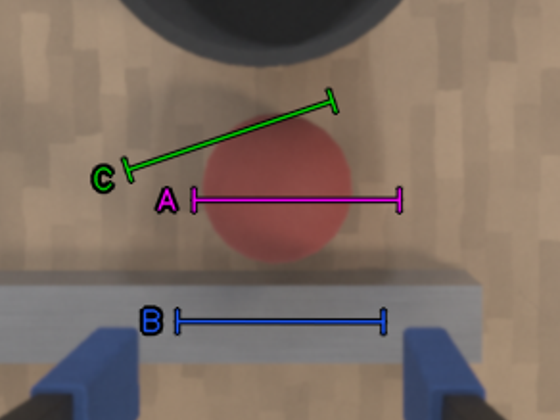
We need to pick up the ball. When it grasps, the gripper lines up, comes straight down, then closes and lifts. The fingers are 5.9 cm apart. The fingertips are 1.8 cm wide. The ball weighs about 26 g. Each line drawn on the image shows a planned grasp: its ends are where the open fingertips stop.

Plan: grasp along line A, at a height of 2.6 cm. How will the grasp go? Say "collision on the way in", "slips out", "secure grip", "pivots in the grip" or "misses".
secure grip
